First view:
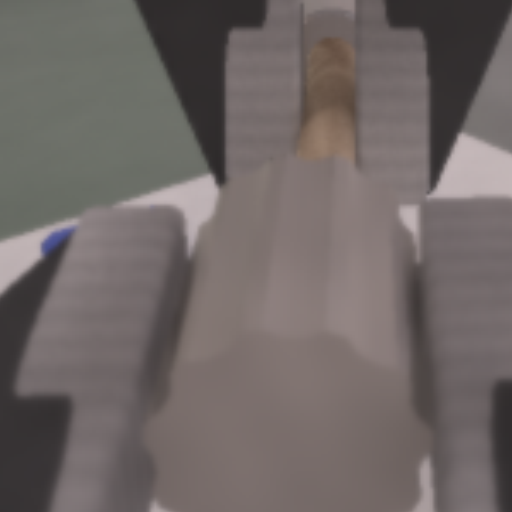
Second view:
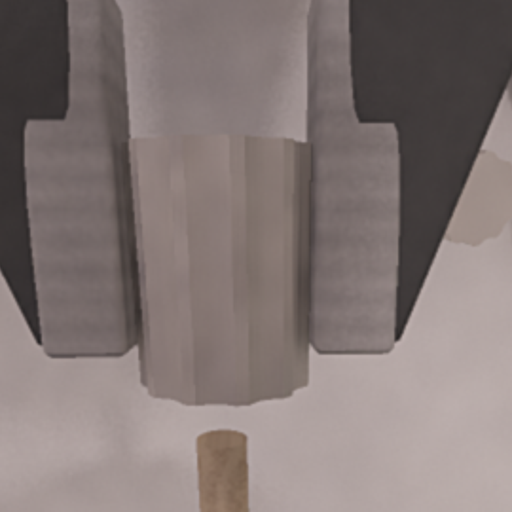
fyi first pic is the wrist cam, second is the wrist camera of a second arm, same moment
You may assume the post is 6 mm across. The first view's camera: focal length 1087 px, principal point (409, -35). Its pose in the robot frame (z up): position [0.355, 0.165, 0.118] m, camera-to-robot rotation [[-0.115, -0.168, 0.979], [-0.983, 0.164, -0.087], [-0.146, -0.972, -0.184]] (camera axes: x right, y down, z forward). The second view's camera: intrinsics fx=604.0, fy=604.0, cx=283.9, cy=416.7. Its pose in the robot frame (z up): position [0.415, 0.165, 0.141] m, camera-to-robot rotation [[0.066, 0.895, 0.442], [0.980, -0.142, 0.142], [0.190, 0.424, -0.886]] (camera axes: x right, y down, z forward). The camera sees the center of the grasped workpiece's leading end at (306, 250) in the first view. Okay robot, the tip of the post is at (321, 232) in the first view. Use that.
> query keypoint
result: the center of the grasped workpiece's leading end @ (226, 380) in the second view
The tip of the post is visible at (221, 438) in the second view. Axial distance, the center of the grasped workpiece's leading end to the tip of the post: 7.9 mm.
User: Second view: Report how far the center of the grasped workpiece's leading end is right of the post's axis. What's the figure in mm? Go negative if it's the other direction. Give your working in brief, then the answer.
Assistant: Leading end at (226, 380), post at (221, 438)
Gap along the axis ≈ 7.9 mm
Pushed straight on, it lands at (228, 448)
Its miss has a component of 6.1 px right
Scale that way ≈ 8.71 px/mm
Offset = 6.1 / 8.71 = 0.7 mm
Final answer: 0.7
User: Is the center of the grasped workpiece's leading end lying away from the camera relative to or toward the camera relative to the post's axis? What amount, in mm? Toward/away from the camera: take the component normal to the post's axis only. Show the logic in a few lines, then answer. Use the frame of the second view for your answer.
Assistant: The second view: leading end at (226, 380), post at (221, 438)
The first view: leading end at (306, 250), post at (321, 232)
Let g be the gap along the axis, d the offset away from the second view's camera, and s the offset to the right in the second view
s ≈ 0.7 mm
In the second view it looks 6.3 mm out along the axis: 0.93 g + 0.36 d = 6.3
In the first view it looks 1.5 mm out along the axis: 0.5 g + 0.86 d + 0.12 s = 1.5
Solving: g = 7.9 mm, d = -3.0 mm
Final answer: 3.0 mm toward
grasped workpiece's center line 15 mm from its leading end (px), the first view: (296, 366)
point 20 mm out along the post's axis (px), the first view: (311, 375)
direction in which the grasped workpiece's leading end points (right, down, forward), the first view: [-0.04, -0.28, 0.96]
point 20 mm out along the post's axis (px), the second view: (215, 264)
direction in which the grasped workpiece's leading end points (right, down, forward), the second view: [0.00, 0.94, 0.33]
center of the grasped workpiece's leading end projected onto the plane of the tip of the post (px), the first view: (310, 203)
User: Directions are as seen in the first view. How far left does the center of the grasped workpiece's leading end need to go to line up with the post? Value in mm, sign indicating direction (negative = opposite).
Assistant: -1.1
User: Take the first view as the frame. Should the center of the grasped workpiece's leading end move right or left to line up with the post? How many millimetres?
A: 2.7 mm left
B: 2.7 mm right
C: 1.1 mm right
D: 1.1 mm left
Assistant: C
